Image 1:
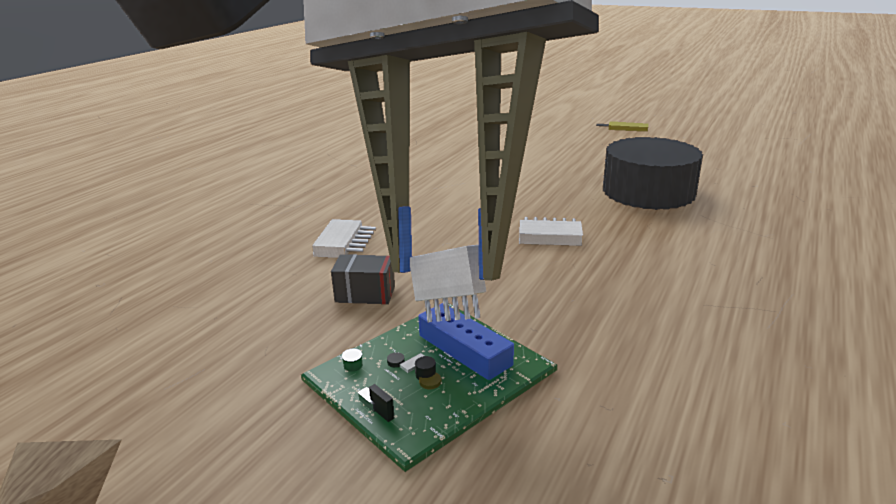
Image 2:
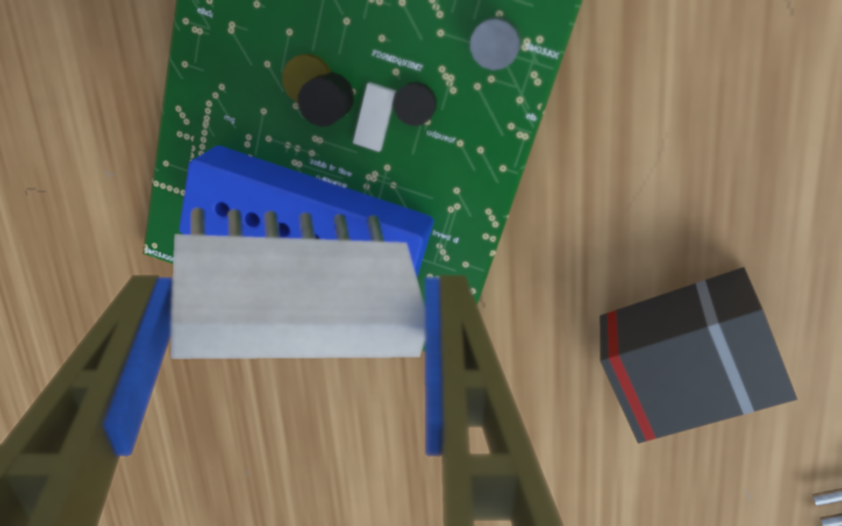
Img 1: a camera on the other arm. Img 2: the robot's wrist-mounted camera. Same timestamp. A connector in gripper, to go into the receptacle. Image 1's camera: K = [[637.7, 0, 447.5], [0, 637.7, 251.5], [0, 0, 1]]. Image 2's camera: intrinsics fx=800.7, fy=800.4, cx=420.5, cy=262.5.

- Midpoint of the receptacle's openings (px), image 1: [464, 328]
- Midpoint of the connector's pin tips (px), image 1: [453, 320]
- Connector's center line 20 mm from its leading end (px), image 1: [444, 264]
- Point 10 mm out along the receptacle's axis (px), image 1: [464, 305]
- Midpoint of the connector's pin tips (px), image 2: [288, 216]
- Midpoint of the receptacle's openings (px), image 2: [296, 235]
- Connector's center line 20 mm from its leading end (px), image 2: [300, 314]
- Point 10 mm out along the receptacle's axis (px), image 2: [273, 259]
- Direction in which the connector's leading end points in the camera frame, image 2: [-0.20, -0.67, 0.72]
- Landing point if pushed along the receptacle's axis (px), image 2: [302, 203]
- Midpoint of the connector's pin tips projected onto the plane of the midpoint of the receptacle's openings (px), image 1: [453, 334]

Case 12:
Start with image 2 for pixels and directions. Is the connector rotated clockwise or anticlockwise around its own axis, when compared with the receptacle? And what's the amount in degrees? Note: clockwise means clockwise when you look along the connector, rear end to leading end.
Anticlockwise, 3°

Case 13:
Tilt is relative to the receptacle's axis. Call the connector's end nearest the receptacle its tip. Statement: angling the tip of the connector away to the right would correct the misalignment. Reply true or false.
true

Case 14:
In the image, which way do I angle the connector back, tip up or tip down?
Tip down

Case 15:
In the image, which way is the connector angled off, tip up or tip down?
Tip up

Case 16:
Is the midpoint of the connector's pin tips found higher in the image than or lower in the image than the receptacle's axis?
Higher

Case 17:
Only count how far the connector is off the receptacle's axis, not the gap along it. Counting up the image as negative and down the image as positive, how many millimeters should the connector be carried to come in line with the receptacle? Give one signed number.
+5.4 mm

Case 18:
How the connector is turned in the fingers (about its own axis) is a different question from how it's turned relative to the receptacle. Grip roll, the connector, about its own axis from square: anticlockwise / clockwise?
Clockwise

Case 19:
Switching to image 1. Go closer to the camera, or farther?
Farther.
